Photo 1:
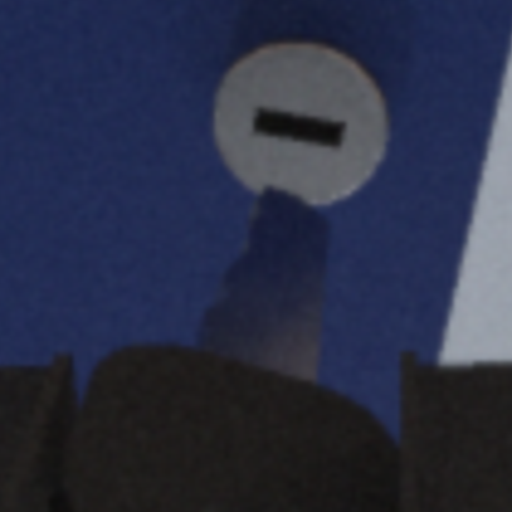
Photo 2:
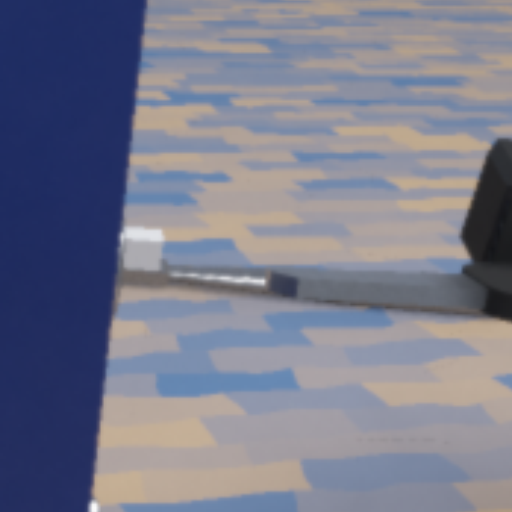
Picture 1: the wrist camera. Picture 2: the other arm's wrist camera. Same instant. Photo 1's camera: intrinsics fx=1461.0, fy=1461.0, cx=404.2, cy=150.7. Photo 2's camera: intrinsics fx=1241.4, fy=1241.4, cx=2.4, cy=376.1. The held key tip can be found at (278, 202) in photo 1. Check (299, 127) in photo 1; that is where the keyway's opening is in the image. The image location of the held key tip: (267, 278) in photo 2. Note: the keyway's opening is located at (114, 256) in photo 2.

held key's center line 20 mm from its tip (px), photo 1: (258, 327)
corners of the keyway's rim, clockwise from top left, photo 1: (256, 106), (346, 122), (341, 148), (252, 132)
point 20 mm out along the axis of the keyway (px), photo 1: (275, 220)
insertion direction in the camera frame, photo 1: [0.04, -0.42, 0.91]
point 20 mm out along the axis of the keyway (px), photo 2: (264, 263)
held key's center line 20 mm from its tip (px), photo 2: (416, 287)
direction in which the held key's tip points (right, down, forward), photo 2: [-1.00, -0.06, -0.02]
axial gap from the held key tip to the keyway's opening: 2.08 cm
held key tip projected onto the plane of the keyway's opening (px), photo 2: (112, 272)
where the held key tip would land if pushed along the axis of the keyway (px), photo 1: (302, 107)
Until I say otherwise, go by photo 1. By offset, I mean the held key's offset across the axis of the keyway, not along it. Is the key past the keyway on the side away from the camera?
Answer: No
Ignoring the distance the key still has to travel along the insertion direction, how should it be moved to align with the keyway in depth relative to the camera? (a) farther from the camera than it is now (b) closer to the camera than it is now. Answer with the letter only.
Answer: a
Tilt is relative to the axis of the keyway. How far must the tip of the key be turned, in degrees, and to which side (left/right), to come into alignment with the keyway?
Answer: 3 degrees, right
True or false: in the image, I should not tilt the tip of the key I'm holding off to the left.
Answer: True
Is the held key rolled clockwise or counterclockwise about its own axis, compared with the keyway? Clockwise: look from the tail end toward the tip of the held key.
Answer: clockwise
